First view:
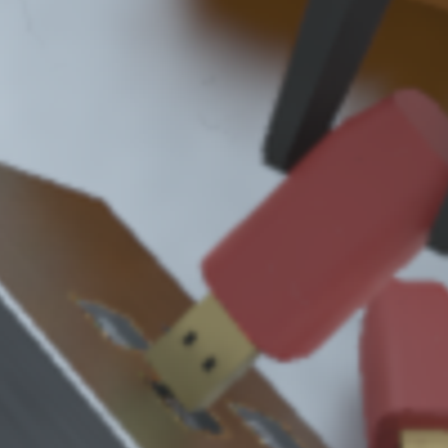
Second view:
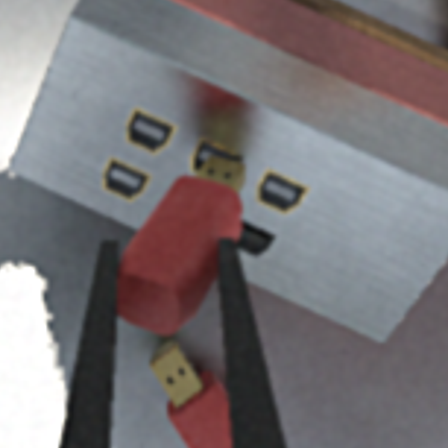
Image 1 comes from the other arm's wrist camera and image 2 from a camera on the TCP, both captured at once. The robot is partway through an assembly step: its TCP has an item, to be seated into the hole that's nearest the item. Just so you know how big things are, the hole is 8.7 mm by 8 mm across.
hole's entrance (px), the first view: (188, 409)
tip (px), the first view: (180, 381)
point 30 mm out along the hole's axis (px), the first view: (346, 186)
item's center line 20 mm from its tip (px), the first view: (303, 262)
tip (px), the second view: (227, 174)
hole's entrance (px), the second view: (213, 162)
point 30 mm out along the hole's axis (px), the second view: (190, 269)
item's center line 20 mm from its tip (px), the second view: (192, 230)
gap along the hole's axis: 1 mm
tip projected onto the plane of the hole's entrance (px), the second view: (228, 170)
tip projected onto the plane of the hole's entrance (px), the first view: (173, 390)
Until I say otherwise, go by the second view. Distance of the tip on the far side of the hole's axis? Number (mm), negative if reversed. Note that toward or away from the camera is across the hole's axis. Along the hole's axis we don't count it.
+1
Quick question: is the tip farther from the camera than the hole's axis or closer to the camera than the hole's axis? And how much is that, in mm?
1 mm farther
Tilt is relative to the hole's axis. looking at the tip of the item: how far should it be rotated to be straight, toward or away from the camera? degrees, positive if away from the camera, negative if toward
-4°
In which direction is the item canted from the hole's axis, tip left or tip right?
right
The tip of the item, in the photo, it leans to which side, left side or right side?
right
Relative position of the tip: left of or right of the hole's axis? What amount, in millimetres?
3 mm right
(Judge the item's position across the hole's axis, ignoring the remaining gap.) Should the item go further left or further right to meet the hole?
left
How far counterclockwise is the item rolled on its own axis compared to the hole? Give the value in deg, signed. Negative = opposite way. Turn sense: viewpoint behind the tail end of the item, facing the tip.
+22
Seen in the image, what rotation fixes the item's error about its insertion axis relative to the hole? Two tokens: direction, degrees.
clockwise 22
